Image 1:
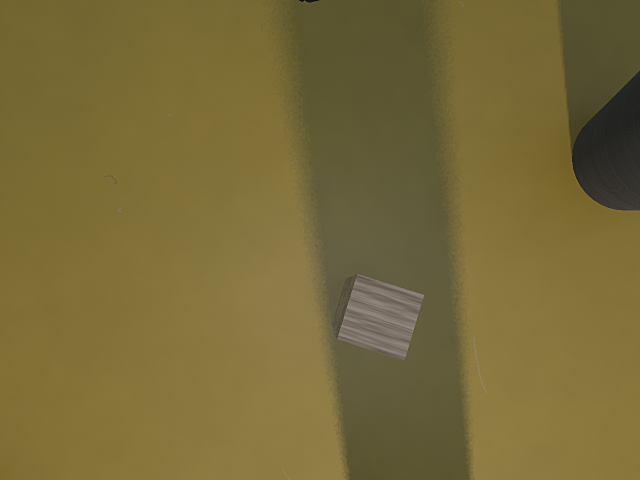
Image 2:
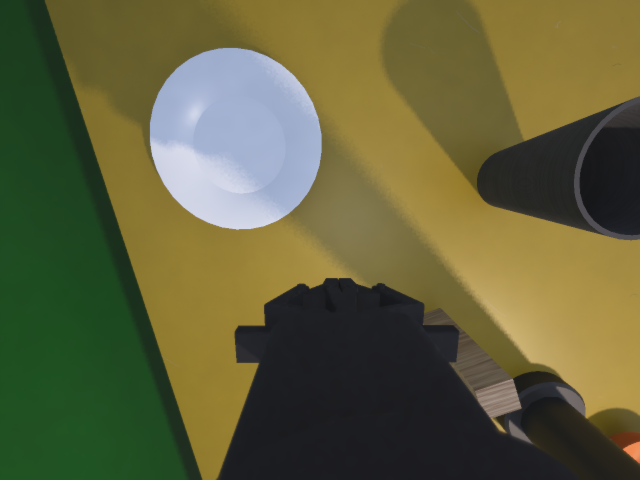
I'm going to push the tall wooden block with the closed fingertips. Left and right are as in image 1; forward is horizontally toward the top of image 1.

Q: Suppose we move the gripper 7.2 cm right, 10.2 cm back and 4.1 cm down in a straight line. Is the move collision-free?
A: Yes
